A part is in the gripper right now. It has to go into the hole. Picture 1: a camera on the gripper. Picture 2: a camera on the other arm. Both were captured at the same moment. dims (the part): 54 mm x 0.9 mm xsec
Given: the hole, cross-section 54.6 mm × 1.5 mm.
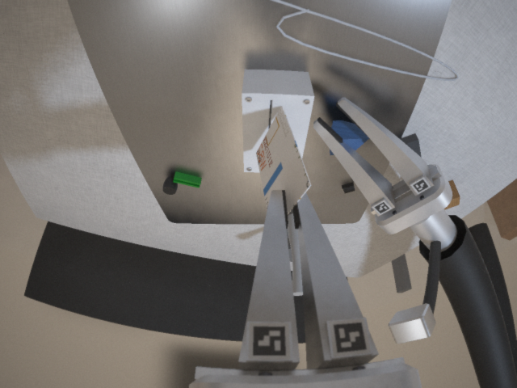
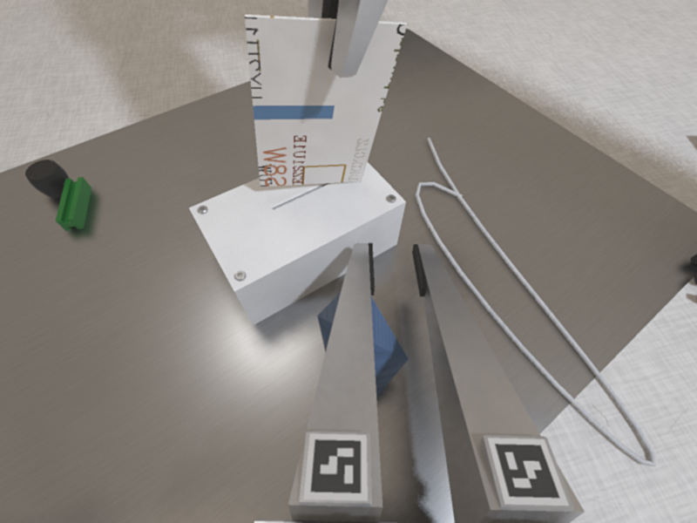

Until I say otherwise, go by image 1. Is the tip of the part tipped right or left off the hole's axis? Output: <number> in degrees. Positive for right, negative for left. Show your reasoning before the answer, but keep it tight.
Tip at [268, 130]
50 mm back along its center line: [279, 172]
If it were straight, that would be at [268, 175]
The difference has a component of 10.6 px right
At about 1.35 px/mm, that's 10.6 / 1.35 = 7.9 mm
Its back end leans asin(7.9 / 50) = 9° that way, so its tip points left
Answer: -9

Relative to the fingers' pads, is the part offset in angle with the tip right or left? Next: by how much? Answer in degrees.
Left, 9°

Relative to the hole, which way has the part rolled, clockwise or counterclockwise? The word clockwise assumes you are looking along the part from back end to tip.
Clockwise

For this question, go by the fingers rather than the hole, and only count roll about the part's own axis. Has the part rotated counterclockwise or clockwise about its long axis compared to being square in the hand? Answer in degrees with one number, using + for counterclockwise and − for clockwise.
-22

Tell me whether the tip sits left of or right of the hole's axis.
Left

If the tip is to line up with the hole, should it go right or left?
Right

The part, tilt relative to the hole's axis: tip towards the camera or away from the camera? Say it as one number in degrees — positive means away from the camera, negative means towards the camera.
3

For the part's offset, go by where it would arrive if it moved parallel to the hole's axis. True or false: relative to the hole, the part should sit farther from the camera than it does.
False
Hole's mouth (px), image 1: [269, 126]
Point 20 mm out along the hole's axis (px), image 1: [269, 142]
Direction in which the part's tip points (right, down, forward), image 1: [-0.13, -0.77, 0.62]
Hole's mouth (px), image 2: [317, 187]
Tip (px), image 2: [312, 183]
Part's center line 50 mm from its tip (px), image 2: [320, 107]
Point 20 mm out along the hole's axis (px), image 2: [315, 159]
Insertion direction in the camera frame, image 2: [-0.02, 0.55, 0.84]
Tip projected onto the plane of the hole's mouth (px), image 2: [312, 188]
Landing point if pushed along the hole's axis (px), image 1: [268, 128]
